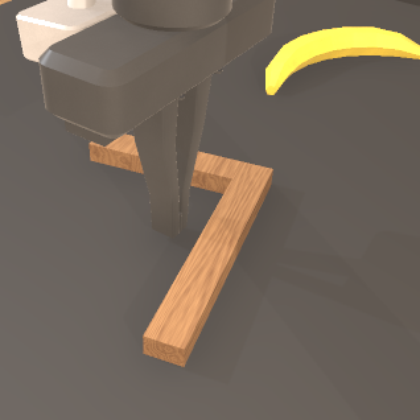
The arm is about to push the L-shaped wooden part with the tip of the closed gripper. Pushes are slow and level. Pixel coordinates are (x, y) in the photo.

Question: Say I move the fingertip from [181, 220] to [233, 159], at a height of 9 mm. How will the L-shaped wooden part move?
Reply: It slides along with almost no turn.
